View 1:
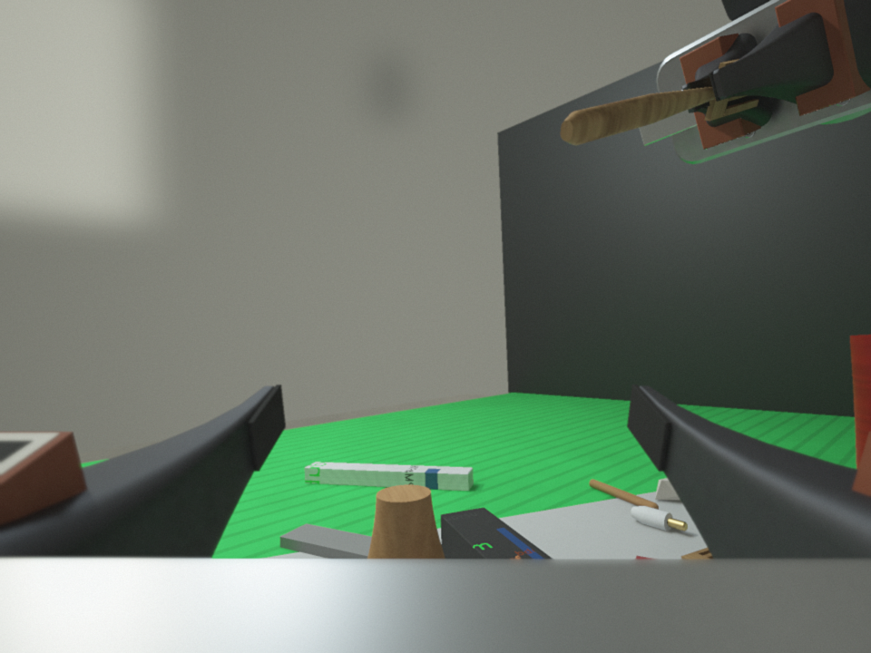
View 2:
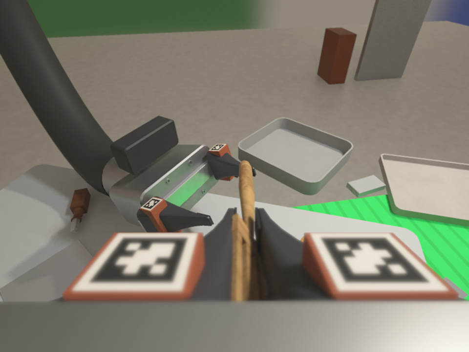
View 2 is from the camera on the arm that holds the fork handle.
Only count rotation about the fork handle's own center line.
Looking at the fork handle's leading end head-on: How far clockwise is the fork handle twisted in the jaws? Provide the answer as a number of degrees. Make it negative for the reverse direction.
30
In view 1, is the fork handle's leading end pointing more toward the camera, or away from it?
toward
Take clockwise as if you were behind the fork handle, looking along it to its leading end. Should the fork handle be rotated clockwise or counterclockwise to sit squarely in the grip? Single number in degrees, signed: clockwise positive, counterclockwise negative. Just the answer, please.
30
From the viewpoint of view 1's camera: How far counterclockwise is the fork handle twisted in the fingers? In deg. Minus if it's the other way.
-30
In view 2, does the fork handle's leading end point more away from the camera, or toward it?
away
